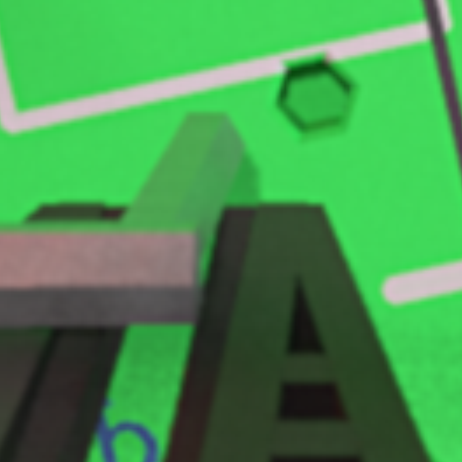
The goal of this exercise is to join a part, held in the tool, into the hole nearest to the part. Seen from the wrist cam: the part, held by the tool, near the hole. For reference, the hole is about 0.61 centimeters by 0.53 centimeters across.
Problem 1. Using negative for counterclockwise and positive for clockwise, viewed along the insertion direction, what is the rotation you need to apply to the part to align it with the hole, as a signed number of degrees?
-13°
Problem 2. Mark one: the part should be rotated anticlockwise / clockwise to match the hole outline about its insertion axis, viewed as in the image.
anticlockwise
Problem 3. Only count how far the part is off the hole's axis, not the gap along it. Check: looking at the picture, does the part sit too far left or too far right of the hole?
Too far left
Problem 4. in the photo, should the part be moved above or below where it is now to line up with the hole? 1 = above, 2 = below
1
